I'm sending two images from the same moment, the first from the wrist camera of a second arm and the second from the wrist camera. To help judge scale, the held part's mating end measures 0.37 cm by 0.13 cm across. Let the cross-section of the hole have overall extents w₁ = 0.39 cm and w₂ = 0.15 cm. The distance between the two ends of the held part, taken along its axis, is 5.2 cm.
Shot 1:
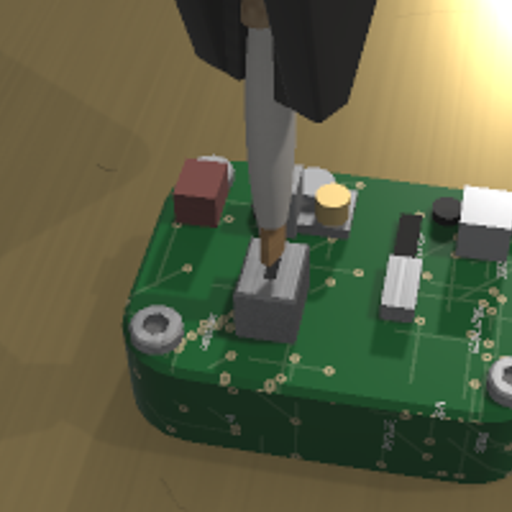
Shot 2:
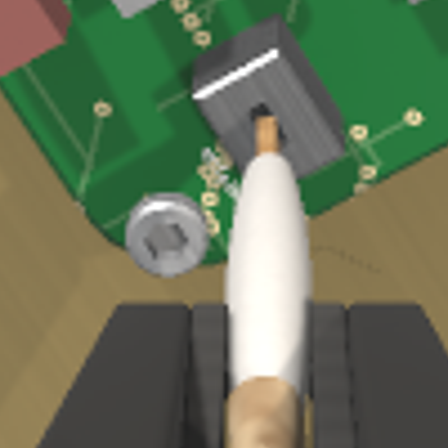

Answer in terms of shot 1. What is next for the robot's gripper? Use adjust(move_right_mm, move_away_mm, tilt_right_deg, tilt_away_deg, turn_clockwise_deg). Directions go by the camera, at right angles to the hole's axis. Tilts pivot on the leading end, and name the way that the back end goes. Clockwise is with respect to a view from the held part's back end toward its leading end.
adjust(-0.1, 0.0, 0, 0, -23)
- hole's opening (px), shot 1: [272, 267]
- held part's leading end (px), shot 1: [272, 259]
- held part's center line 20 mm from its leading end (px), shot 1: [270, 130]
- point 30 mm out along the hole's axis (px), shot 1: [268, 67]
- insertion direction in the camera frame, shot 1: [0.02, 0.69, 0.73]
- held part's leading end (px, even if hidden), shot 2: [269, 136]
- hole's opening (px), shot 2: [268, 127]
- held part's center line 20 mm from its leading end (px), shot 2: [269, 277]
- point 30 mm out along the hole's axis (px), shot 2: [268, 357]
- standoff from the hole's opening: 0.002 m
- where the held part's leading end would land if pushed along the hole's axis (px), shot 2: [269, 127]
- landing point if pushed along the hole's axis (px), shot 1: [273, 267]
